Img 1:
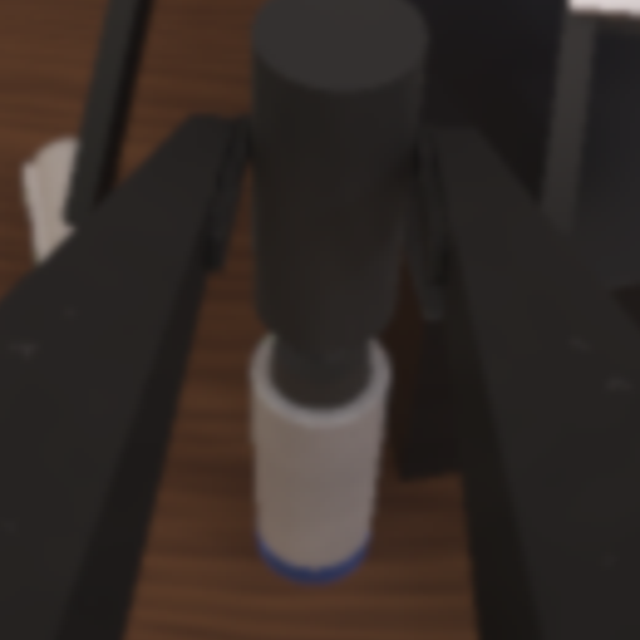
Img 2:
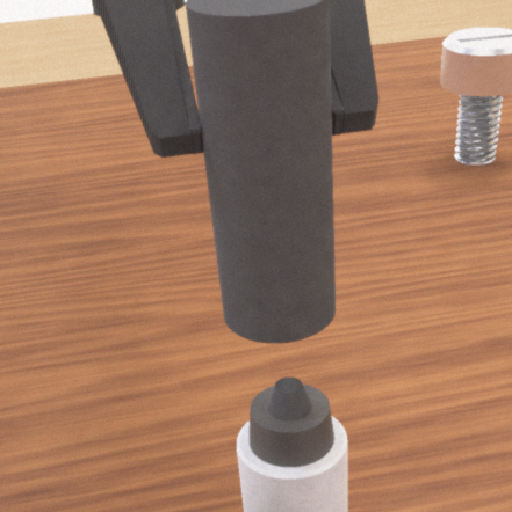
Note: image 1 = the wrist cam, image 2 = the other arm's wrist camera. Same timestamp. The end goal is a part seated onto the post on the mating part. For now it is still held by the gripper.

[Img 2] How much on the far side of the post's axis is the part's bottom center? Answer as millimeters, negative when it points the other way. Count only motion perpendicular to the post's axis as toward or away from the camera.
+4

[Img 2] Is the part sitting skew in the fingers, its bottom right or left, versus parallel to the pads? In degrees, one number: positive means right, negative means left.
0

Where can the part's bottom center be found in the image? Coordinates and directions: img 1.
(323, 299)

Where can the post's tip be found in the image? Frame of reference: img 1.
(322, 324)

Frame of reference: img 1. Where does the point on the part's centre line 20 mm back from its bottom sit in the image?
(329, 203)

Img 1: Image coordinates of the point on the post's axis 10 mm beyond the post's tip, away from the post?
(324, 283)

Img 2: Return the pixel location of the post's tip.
(288, 384)

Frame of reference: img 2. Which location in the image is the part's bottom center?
(279, 313)

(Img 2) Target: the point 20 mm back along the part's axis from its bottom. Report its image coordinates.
(271, 199)

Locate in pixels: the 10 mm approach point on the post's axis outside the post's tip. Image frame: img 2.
(285, 336)

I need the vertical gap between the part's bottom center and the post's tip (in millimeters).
12

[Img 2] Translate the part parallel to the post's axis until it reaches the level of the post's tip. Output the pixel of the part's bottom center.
(283, 371)

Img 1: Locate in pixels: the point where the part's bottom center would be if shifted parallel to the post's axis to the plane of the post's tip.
(321, 347)
